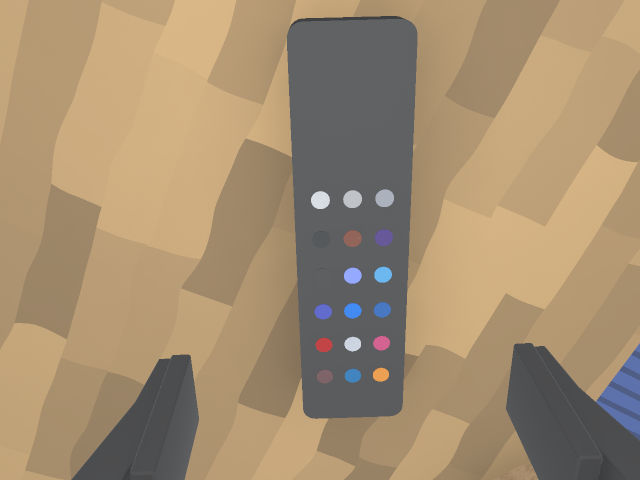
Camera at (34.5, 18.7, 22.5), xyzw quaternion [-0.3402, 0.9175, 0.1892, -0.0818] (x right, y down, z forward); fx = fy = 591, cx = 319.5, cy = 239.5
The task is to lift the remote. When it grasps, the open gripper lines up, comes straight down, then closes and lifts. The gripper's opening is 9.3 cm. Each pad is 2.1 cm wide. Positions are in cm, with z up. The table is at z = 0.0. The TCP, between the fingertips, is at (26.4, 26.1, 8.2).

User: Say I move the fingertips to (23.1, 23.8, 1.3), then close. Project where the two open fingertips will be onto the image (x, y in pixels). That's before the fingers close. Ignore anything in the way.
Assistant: (324, 288) and (551, 281)

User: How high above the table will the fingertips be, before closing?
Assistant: 1.3 cm

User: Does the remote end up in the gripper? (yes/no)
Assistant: no

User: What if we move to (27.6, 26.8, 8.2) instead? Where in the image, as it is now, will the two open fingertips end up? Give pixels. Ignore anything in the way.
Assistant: (150, 382) and (466, 371)

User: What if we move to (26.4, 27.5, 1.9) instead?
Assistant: (201, 309) and (433, 301)

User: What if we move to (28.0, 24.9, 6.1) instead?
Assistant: (190, 296) and (484, 286)

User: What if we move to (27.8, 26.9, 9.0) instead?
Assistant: (132, 398) and (463, 387)
